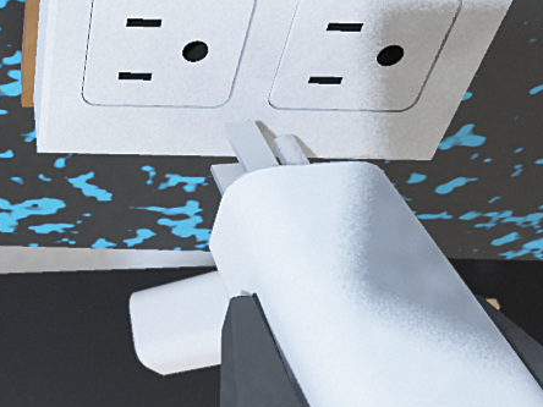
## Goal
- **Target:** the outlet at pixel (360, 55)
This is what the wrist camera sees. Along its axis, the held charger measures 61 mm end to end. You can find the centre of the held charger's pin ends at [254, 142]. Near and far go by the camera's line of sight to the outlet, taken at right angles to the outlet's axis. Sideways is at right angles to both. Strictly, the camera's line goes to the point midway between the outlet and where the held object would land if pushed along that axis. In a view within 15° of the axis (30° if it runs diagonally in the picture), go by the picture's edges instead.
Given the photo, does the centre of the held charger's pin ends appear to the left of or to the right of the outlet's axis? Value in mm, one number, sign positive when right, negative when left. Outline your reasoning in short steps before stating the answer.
Tip at [254, 142], outlet at [360, 55]
Gap along the axis ≈ 3.7 mm
Pushed straight in, it lands at [248, 130]
Its miss has a component of 135.7 px left
Scale that way ≈ 5.17 px/mm
Offset = 135.7 / 5.17 = 26.2 mm
Final answer: -26.2
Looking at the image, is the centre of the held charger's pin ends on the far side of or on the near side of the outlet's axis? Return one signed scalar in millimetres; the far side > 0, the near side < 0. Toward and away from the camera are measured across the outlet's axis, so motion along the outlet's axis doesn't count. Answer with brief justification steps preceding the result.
Tip at [254, 142], outlet at [360, 55]
Gap along the axis ≈ 3.7 mm
Pushed straight in, it lands at [248, 130]
Its miss has a component of 17.3 px to the far side
Scale that way ≈ 3.66 px/mm
Offset = 17.3 / 3.66 = 4.7 mm
Final answer: 4.7
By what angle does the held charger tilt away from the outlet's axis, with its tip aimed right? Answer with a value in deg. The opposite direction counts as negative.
-1
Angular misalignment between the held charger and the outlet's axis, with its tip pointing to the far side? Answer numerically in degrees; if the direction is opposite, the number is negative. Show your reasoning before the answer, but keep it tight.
Tip at [254, 142]
30 mm back along its center line: [327, 275]
If it were straight, that would be at [317, 267]
The difference has a component of 12.6 px to the far side
At about 3.87 px/mm, that's 12.6 / 3.87 = 3.3 mm
Its rear end leans asin(3.3 / 30) = 6° that way, so its tip points to the near side
Final answer: -6
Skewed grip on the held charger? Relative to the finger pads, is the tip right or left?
Left
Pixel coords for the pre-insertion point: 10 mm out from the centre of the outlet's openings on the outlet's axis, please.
[387, 86]
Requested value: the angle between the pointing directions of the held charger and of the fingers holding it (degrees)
6 degrees
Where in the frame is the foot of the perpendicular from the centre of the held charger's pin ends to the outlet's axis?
[370, 66]
